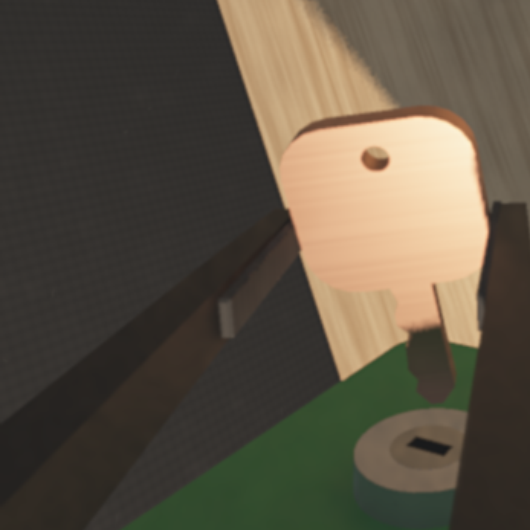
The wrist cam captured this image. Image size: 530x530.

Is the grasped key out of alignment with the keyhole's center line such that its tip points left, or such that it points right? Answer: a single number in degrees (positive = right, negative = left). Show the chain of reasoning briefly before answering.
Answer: Tip at [438, 396]
50 mm back along its center line: [369, 118]
If it were straight, that would be at [443, 84]
The difference has a component of 68.5 px left
At about 6.99 px/mm, that's 68.5 / 6.99 = 9.8 mm
Its rear end leans asin(9.8 / 50) = 11° that way, so its tip points right
Answer: 11

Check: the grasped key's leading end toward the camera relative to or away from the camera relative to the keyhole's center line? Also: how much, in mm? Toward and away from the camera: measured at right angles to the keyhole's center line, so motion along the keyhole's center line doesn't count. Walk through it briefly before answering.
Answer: Tip at [438, 396], keyhole at [429, 446]
Gap along the axis ≈ 8.9 mm
Pushed straight in, it lands at [437, 450]
Its miss has a component of 4.8 px toward the camera
Scale that way ≈ 3.51 px/mm
Offset = 4.8 / 3.51 = 1.4 mm
Answer: Toward, 1.4 mm

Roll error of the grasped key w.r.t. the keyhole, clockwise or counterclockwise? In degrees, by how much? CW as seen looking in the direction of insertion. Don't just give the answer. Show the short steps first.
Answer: Across its tip, its midline runs from [432, 397] to [444, 395]
Matched to the keyhole, that would run from [433, 395] to [443, 397]
So it's rolled about 23° counterclockwise
Answer: Counterclockwise, 23°

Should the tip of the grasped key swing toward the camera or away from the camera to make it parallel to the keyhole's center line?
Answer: Toward

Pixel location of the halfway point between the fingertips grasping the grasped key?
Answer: [403, 217]

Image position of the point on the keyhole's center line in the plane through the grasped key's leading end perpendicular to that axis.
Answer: [430, 392]
